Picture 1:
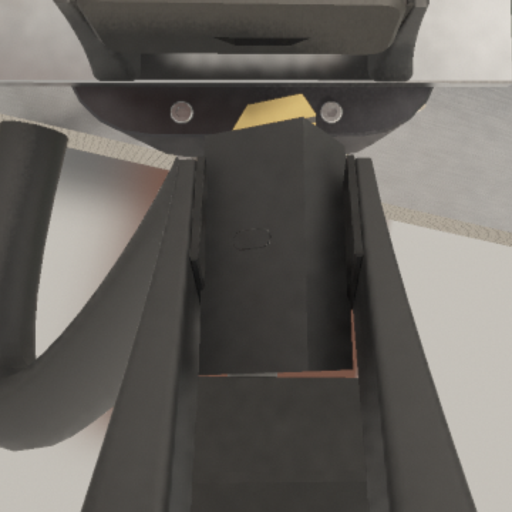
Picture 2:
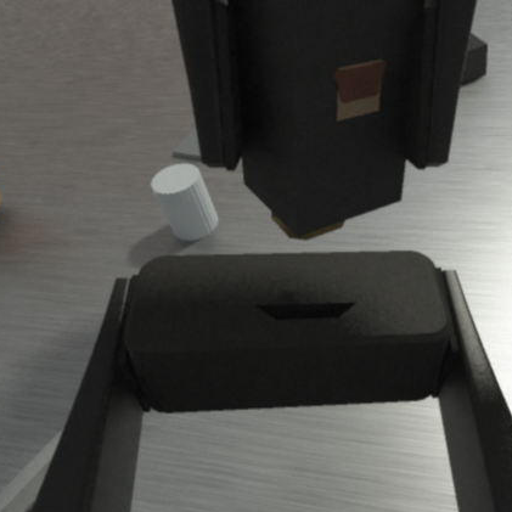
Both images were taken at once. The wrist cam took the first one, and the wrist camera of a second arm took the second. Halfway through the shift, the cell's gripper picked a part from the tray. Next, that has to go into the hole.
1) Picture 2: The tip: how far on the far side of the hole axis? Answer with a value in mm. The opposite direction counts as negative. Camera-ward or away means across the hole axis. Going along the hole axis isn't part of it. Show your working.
Picture 2: tip at [321, 231], hole at [306, 311]
Picture 1: tip at [276, 101], hole at [262, 41]
Let g be the gap along the axis, d the offset away from picture 2's camera, and s the offset to the right in picture 2
s ≈ 2.0 mm
In picture 2 it looks 11.2 mm out along the axis: 0.68 g + 0.73 d - 0.01 s = 11.2
In picture 1 it looks 8.8 mm out along the axis: 0.92 g - 0.4 d + 0.01 s = 8.8
Solving: g = 11.5 mm, d = 4.6 mm
Answer: 4.6
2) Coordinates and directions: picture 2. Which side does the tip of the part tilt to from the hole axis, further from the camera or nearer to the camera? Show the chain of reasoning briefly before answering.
Tip at [321, 231]
20 mm back along its center line: [323, 91]
If it were straight, that would be at [324, 96]
The difference has a component of 5.1 px further from the camera
At about 4.0 px/mm, that's 5.1 / 4.0 = 1.3 mm
Its back end leans asin(1.3 / 20) = 4° that way, so its tip points nearer to the camera
Answer: nearer
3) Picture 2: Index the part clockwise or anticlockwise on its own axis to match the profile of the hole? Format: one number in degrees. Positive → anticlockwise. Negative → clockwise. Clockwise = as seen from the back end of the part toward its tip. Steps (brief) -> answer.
Across its tip, its midline runs from [294, 240] to [347, 221]
Matched to the hole, that would run from [289, 231] to [352, 230]
So it's rolled about 29° anticlockwise
Answer: -29
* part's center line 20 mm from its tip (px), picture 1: [277, 232]
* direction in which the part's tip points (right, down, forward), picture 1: [-0.03, -0.96, 0.29]
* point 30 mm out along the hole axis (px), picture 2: [306, 128]
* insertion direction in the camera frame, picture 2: [-0.05, 0.71, 0.70]
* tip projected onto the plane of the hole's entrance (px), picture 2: [320, 289]
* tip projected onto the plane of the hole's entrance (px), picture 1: [276, 29]
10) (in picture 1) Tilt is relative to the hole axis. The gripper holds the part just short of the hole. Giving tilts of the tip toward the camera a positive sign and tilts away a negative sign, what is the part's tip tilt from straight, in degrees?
-4°
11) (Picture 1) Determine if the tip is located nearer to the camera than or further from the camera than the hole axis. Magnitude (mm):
4.5 mm nearer
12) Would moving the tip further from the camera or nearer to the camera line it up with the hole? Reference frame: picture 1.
further
